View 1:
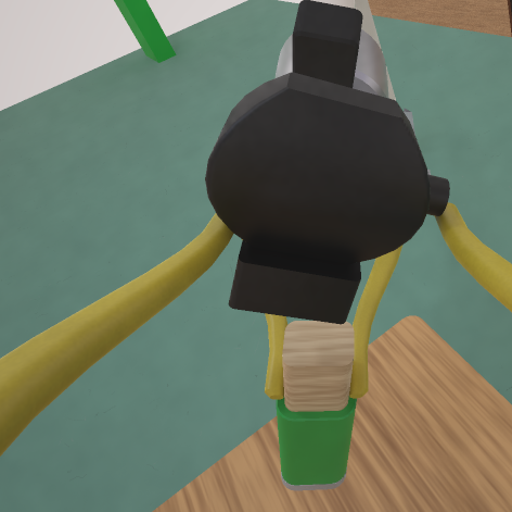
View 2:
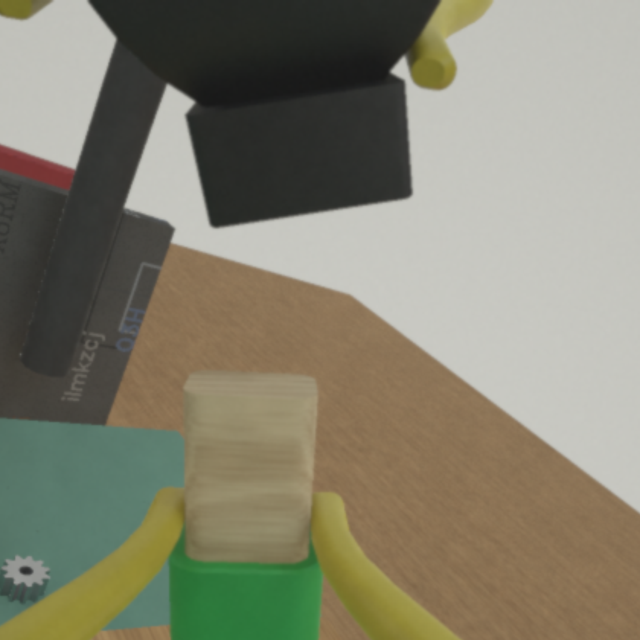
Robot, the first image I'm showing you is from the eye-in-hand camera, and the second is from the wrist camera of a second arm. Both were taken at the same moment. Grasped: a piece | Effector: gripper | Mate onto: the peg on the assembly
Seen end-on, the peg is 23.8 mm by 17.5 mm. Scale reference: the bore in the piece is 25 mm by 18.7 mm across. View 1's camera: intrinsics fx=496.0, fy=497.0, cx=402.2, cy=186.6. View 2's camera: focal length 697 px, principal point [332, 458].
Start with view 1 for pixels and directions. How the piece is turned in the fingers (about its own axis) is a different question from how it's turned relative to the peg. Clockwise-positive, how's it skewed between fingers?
-2°
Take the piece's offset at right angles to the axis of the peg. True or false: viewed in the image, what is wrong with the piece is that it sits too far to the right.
False
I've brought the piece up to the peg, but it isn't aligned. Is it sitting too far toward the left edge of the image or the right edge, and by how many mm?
The left edge, 8.7 mm
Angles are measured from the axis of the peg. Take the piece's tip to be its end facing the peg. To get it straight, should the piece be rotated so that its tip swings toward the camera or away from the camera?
Away from the camera
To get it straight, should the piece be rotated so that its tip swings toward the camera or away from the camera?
Away from the camera
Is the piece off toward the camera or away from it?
toward
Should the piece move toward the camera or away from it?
away
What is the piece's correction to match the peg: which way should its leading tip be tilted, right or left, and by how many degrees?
Right, 13 degrees
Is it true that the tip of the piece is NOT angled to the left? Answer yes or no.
no
